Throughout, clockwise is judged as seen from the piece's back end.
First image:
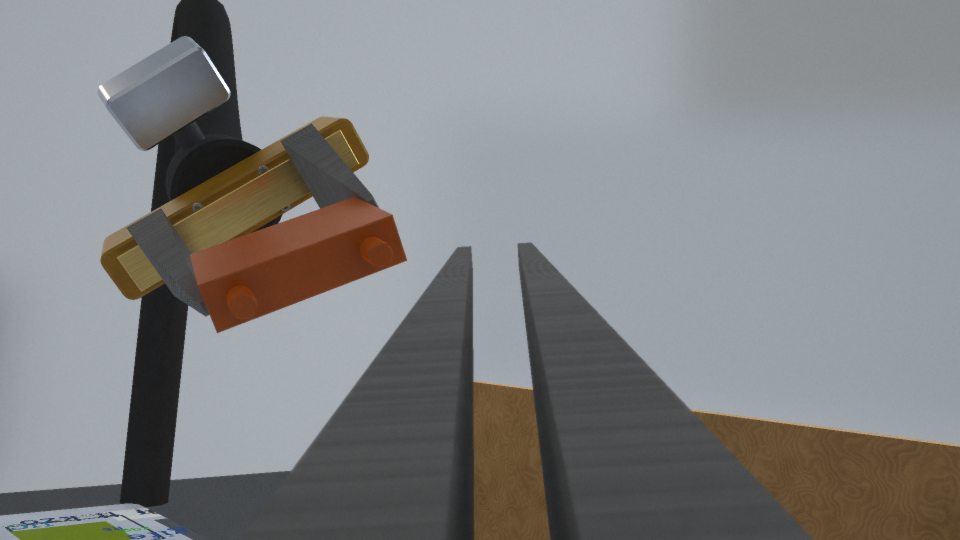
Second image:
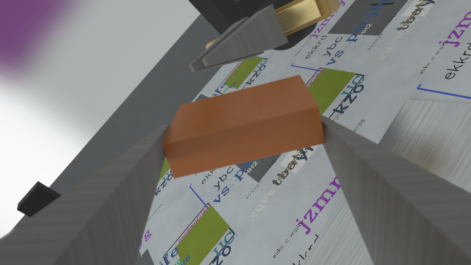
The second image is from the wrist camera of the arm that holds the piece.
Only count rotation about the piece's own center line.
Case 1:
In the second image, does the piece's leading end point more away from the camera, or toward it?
away
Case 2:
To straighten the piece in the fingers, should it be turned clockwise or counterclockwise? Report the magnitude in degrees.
clockwise, 11.3°
